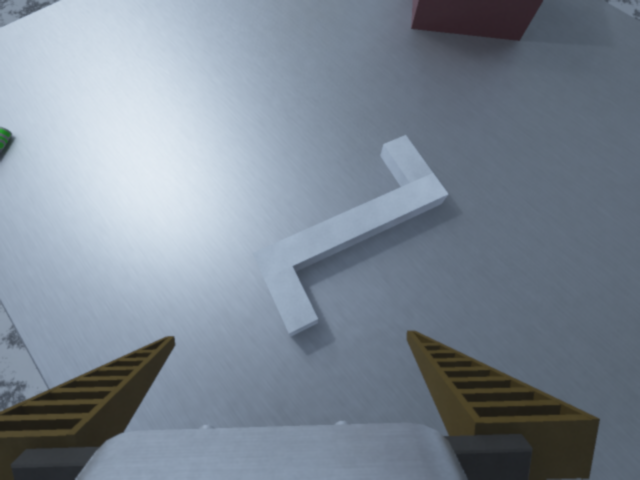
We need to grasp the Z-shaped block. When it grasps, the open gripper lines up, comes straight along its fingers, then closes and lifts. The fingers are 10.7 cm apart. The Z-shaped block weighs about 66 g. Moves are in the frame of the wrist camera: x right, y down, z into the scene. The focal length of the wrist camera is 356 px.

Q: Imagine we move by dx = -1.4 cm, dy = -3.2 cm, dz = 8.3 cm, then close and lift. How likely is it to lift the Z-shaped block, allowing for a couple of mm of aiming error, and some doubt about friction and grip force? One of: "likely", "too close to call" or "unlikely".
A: too close to call

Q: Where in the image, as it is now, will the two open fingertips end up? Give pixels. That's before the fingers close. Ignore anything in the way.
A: (203, 260) and (356, 257)

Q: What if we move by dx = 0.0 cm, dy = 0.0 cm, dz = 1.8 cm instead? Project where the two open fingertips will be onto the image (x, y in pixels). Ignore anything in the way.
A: (189, 330) and (398, 325)

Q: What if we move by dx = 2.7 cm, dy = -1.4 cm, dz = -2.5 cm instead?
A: (218, 322) and (490, 316)

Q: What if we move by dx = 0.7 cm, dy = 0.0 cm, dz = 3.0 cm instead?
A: (210, 325) and (406, 320)

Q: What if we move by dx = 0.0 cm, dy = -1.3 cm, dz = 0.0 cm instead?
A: (175, 311) and (406, 306)
